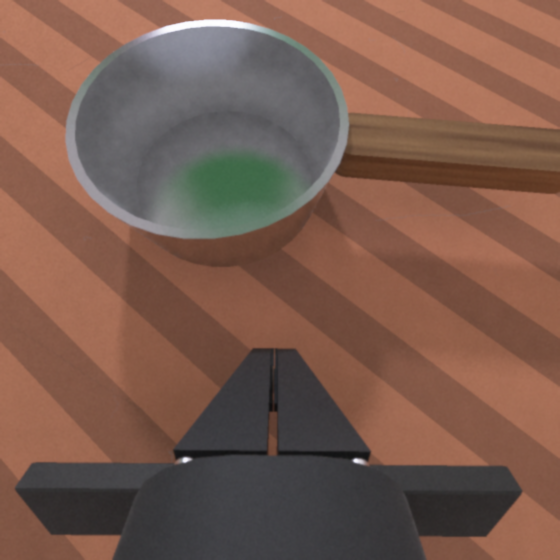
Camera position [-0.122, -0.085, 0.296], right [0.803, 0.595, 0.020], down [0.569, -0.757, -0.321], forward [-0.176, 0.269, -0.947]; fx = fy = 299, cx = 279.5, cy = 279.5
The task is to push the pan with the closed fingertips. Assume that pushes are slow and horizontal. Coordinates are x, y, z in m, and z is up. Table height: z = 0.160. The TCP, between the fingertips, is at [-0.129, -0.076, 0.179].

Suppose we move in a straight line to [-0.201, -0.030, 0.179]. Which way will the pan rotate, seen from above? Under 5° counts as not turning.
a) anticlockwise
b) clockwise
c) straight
b

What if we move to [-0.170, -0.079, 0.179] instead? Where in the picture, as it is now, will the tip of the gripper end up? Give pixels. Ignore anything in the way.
[188, 294]

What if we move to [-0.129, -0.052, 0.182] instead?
[311, 300]

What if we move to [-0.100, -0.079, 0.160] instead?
[324, 404]

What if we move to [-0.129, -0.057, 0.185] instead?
[304, 308]

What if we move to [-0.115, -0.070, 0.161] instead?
[309, 363]
